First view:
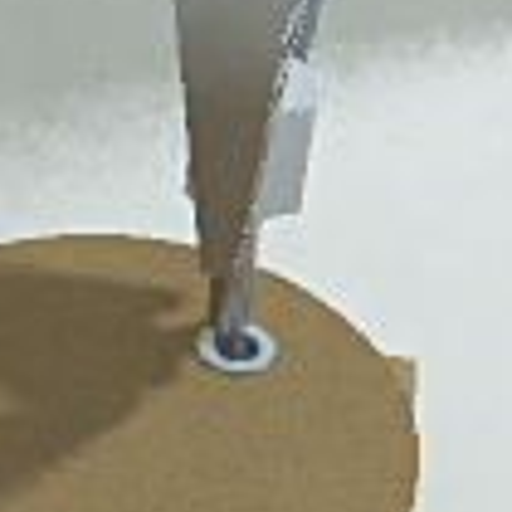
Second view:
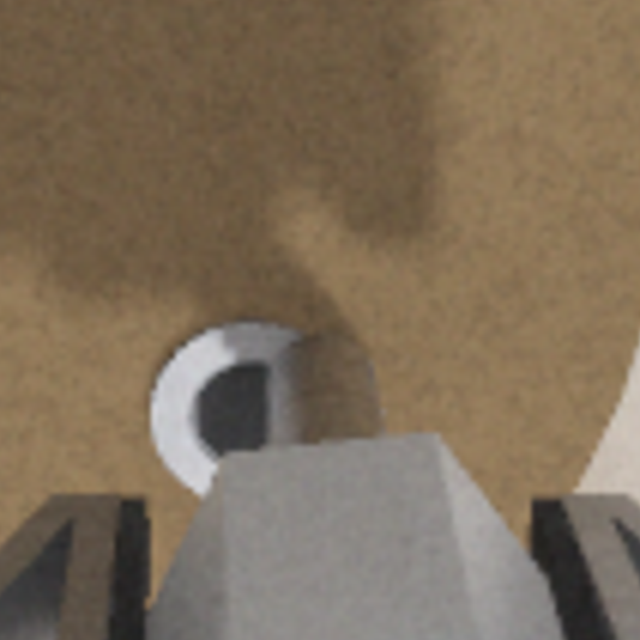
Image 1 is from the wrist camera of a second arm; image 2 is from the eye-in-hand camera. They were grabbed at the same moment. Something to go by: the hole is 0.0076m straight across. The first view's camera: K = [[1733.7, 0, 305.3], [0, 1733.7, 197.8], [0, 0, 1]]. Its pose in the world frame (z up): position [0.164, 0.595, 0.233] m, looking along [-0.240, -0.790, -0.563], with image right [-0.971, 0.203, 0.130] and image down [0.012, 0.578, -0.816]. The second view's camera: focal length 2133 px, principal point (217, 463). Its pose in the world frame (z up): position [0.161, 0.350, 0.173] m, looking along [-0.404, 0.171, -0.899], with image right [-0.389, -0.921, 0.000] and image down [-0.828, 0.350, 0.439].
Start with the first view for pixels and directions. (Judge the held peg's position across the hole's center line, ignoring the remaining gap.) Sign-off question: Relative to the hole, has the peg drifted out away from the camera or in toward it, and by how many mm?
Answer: Out away from the camera, 5.1 mm
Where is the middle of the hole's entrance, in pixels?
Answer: (236, 345)
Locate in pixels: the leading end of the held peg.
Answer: (226, 325)
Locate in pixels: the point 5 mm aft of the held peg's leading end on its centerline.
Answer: (229, 302)
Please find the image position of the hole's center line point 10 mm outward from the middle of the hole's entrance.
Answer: (242, 300)
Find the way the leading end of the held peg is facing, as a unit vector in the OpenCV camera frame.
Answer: [-0.13, 0.82, 0.56]
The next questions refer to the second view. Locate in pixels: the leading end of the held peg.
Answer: (321, 378)
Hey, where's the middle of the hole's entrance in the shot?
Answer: (250, 417)
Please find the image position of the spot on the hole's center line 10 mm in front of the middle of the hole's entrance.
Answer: (252, 483)
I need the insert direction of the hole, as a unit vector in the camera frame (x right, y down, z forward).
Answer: [0.00, -0.44, 0.90]
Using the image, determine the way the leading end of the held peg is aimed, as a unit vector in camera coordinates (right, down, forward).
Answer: [0.00, -0.44, 0.90]
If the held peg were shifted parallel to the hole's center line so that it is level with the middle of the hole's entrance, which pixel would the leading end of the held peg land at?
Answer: (320, 377)
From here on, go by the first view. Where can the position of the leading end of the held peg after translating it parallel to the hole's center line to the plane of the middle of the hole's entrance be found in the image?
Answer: (226, 325)
